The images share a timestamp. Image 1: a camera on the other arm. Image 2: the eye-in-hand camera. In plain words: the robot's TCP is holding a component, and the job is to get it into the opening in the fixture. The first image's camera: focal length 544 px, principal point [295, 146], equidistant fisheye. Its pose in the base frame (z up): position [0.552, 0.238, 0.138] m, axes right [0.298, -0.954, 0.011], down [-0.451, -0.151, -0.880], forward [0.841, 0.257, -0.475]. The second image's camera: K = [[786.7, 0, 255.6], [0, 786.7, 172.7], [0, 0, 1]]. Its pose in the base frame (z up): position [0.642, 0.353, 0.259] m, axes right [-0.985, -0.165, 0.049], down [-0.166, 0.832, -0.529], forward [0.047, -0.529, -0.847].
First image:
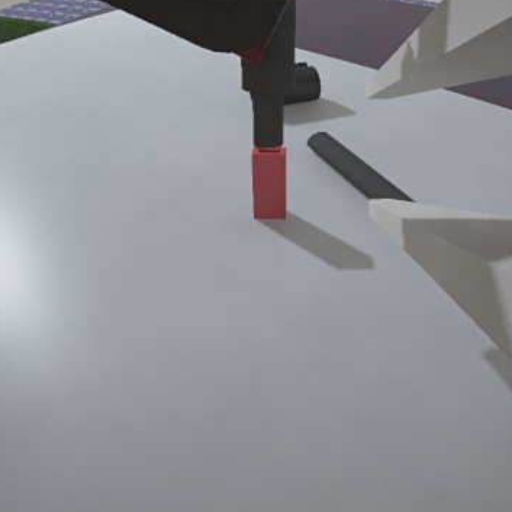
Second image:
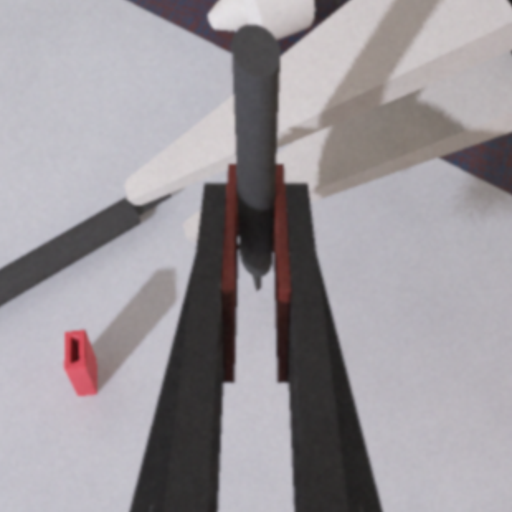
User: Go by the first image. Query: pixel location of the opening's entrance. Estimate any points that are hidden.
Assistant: [269, 150]

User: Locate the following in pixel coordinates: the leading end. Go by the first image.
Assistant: [268, 146]

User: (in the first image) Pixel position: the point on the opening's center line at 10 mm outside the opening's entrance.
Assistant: [268, 121]

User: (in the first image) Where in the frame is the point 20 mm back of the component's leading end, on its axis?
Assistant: [268, 55]

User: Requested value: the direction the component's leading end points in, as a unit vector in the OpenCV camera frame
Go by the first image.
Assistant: [-0.01, 0.90, 0.43]

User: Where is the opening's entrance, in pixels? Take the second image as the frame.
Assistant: [74, 349]

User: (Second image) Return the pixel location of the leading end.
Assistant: [256, 279]

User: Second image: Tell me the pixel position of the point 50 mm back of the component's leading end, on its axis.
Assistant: [256, 171]

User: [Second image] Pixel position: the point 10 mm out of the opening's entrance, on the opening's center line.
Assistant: [69, 335]

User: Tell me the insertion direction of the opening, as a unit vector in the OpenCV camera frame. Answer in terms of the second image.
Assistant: [-0.05, 0.53, 0.85]

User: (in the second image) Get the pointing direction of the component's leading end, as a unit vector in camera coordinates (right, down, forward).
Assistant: [0.00, 0.53, 0.85]

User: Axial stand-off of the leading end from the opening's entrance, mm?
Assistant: 27.2 mm

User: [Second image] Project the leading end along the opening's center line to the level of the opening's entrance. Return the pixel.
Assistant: [251, 320]

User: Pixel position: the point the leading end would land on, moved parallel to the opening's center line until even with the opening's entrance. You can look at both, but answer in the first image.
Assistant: [270, 246]

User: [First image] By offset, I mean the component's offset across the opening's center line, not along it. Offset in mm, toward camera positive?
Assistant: 47.5 mm

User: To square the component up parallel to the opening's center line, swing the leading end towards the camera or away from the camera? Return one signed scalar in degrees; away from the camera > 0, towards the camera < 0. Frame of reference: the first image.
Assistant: +3

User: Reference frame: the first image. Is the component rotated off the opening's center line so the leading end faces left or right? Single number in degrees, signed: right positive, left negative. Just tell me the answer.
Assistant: 0
